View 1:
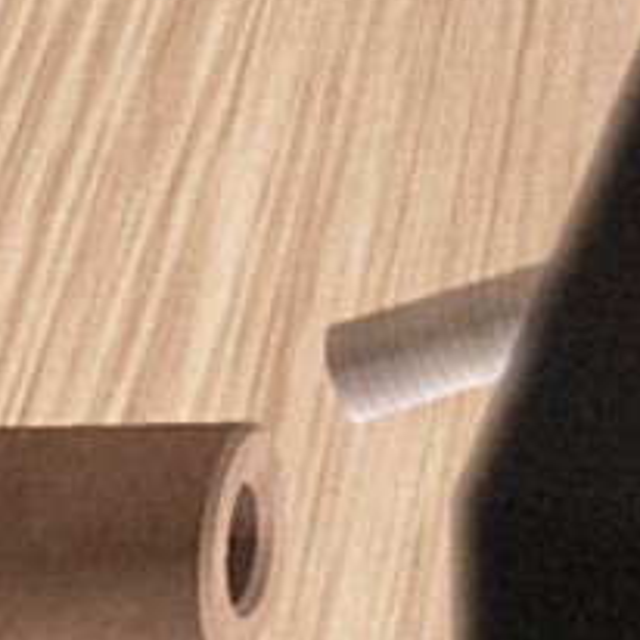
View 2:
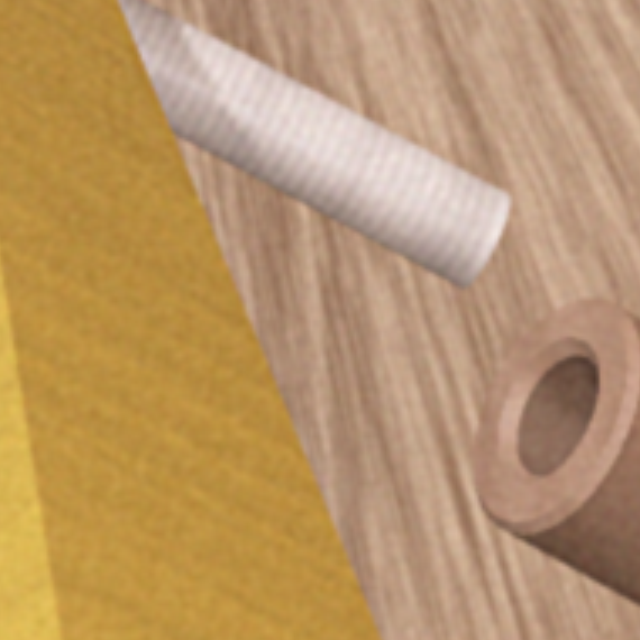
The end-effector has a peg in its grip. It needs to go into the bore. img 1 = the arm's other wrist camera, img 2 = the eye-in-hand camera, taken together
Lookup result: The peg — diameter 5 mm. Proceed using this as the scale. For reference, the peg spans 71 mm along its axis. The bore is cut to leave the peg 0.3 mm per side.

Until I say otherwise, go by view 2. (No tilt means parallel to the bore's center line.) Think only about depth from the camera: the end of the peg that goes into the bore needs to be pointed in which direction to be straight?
Away from the camera

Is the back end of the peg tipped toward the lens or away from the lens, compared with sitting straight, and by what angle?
Away from the lens, 17°

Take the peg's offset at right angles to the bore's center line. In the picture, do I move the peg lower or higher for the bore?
Move it lower in the picture.

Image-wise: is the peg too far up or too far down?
Too far up

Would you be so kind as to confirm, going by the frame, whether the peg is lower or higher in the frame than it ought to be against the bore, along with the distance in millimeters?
Higher, 5 mm

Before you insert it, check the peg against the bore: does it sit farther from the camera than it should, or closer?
Farther

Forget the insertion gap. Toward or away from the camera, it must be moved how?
Toward the camera
